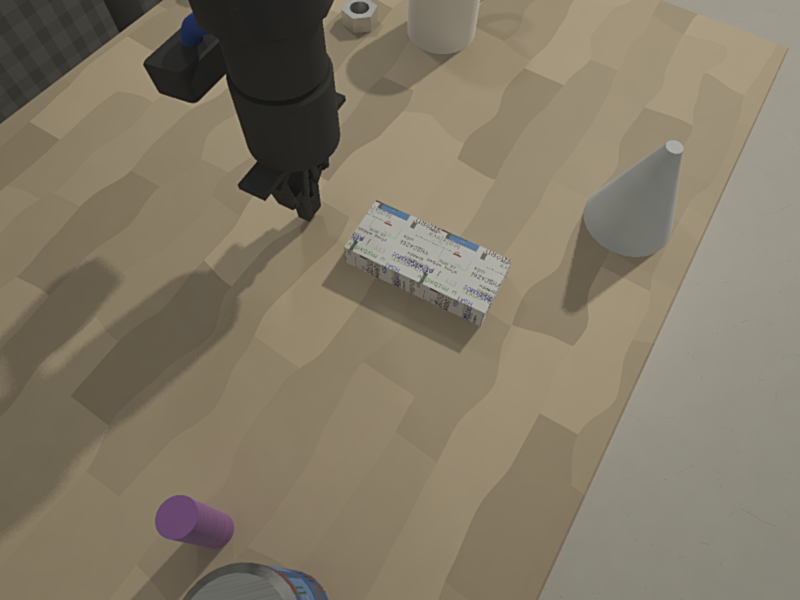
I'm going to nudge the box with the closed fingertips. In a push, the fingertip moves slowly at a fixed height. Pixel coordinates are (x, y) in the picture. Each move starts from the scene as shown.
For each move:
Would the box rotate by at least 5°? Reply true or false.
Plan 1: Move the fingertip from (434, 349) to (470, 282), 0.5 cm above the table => true
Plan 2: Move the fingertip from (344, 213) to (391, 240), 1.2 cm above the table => false
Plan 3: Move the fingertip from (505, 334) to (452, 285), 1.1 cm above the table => false
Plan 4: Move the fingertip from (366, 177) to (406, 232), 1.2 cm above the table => true
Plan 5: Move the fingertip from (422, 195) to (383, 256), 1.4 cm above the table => true
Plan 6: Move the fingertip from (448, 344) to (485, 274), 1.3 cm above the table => true
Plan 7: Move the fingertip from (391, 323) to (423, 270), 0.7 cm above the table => false
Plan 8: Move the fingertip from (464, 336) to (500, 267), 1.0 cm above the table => true
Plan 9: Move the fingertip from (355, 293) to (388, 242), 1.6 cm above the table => true
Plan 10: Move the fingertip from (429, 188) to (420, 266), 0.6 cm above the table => true
